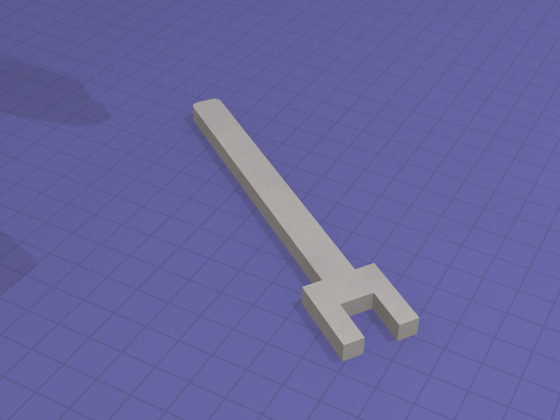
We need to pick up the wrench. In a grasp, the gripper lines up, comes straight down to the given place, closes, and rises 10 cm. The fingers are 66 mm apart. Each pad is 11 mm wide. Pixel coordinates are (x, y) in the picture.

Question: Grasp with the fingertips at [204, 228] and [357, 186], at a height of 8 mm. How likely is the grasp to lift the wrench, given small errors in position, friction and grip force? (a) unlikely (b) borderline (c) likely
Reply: b
